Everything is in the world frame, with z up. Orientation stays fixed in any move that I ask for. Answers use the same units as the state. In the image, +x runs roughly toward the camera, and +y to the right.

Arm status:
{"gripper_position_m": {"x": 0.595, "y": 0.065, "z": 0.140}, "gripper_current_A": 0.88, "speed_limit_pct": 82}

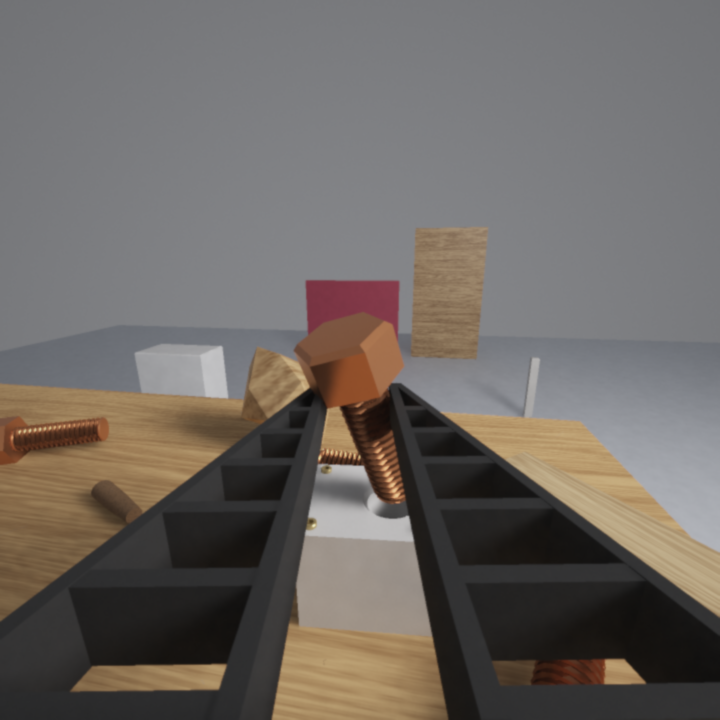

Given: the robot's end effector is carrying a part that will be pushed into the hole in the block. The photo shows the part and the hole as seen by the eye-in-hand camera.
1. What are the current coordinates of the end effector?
{"x": 0.595, "y": 0.065, "z": 0.140}

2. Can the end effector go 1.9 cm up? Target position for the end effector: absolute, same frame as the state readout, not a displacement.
{"x": 0.595, "y": 0.065, "z": 0.159}
